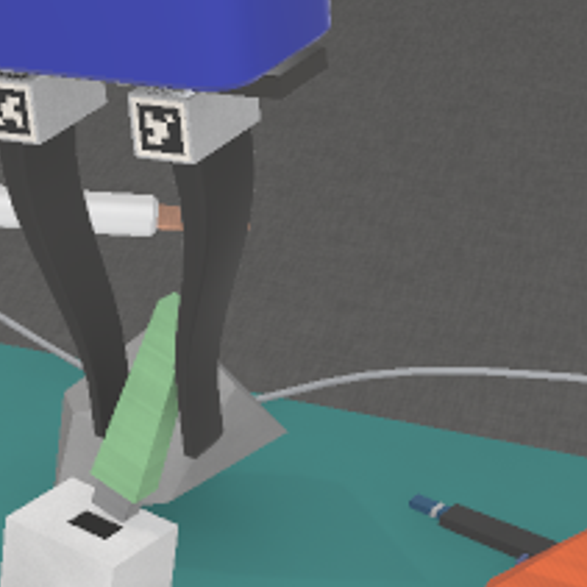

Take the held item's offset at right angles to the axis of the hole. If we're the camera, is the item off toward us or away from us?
away from us
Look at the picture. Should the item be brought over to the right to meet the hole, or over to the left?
left
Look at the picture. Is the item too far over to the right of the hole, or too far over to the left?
right
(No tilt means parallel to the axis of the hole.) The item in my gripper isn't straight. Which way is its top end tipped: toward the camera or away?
Toward the camera.
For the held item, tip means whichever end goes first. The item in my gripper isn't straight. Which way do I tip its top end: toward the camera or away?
Away from the camera.
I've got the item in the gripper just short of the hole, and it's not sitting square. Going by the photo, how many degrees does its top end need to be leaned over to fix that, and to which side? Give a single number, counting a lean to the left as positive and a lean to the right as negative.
10°
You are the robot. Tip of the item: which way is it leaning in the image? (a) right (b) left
b
